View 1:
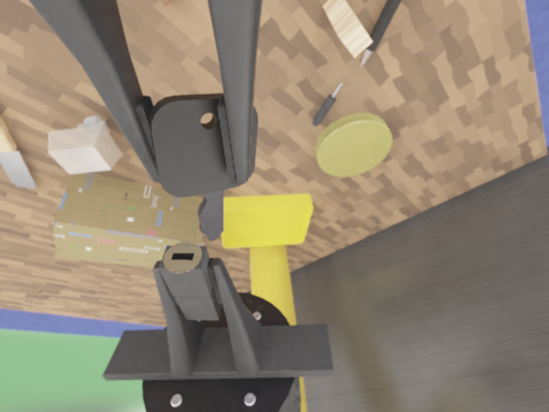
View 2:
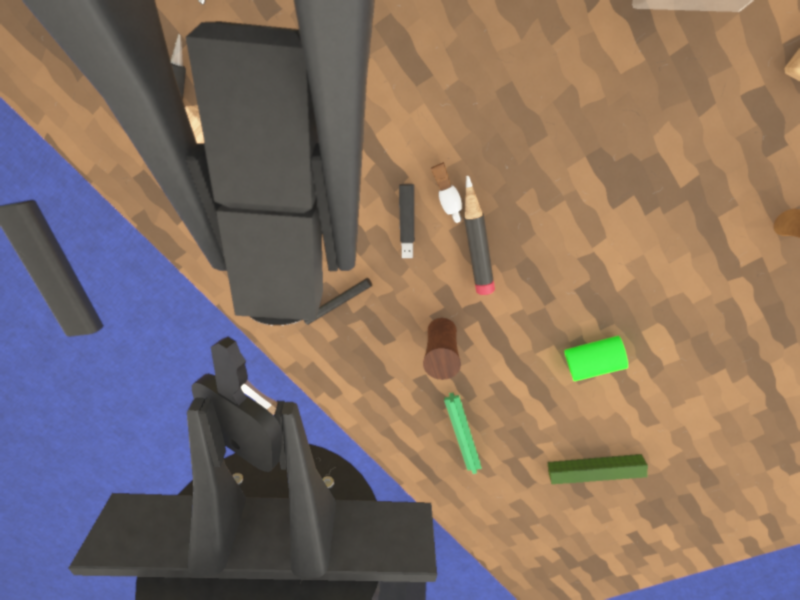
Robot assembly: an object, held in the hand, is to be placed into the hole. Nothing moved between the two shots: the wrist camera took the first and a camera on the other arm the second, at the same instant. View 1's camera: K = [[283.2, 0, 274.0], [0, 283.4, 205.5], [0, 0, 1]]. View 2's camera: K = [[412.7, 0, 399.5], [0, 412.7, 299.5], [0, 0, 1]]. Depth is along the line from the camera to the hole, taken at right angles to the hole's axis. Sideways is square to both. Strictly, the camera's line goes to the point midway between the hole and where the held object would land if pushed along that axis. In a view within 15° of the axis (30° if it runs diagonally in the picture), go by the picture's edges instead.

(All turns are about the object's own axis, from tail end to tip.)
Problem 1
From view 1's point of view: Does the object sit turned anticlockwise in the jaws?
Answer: Yes

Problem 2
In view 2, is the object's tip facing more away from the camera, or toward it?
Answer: Toward

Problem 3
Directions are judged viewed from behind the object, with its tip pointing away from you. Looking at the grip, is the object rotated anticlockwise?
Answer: Yes
